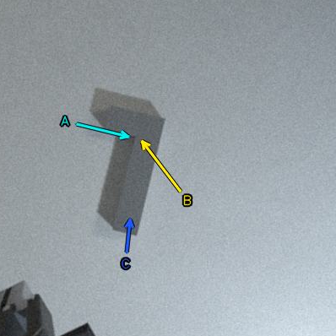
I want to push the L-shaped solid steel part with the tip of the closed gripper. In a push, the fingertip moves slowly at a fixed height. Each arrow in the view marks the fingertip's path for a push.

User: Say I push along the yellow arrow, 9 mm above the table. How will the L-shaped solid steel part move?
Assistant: It slides, and turns counterclockwise by about 15° (seen from above).
